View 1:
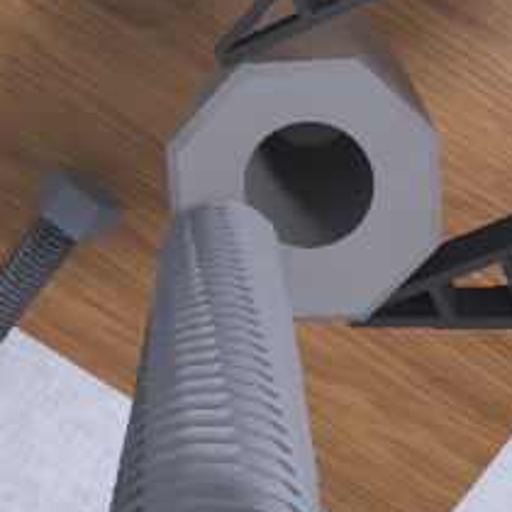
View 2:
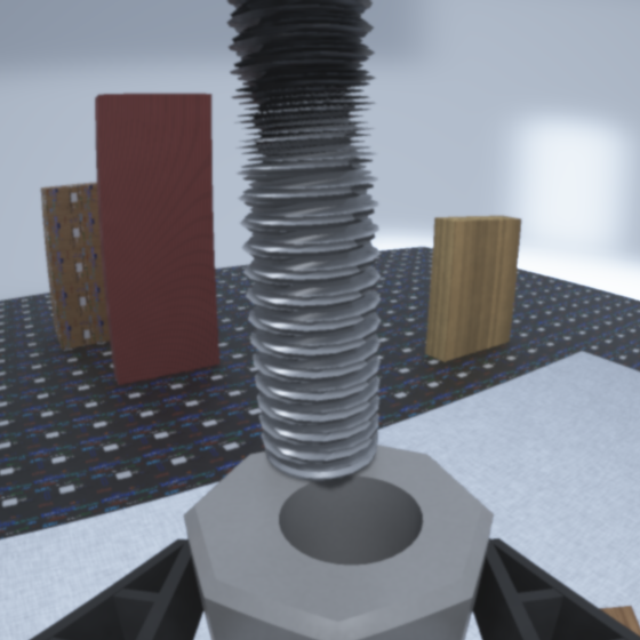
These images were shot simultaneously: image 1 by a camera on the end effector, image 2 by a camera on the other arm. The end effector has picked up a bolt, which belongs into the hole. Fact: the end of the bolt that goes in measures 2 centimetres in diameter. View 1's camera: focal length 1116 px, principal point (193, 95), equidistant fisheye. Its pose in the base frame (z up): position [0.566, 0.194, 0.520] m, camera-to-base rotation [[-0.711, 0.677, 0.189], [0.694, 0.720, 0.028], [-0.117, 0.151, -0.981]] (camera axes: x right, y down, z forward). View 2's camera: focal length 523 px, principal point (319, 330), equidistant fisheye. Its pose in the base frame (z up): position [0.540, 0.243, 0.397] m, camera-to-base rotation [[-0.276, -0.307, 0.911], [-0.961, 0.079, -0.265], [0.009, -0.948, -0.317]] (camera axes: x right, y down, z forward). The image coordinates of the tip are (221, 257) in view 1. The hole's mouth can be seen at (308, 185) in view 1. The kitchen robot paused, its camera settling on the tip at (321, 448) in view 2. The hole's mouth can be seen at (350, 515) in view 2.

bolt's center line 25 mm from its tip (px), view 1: (220, 313)
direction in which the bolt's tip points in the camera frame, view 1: [0.03, -0.17, 0.99]
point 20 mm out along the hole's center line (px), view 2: (352, 390)
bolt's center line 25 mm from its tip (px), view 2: (314, 311)
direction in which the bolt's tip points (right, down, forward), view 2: [0.04, 0.92, 0.38]
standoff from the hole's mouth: 0.8 mm
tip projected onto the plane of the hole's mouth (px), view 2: (321, 452)
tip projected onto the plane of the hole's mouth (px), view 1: (222, 256)
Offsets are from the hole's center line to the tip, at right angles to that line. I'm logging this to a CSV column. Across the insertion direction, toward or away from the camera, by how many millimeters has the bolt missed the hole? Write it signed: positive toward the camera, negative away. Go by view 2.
-17.6
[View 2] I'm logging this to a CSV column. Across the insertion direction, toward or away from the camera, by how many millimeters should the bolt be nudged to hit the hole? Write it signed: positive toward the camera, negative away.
17.6
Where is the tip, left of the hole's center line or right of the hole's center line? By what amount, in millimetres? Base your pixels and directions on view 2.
4.6 mm left
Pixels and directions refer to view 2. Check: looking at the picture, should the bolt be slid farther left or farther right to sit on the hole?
Farther right
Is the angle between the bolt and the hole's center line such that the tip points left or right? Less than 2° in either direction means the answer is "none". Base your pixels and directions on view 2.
none
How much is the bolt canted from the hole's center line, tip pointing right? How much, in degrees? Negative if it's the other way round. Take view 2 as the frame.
1
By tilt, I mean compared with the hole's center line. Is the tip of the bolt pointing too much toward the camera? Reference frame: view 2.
No
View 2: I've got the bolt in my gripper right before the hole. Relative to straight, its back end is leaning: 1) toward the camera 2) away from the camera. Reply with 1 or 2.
1
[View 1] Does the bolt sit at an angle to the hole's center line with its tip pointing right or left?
left
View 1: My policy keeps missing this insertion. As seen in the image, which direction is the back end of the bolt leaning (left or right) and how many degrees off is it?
Right, 4 degrees
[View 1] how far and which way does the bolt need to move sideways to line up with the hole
11.9 mm right
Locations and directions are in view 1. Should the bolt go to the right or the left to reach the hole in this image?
The right
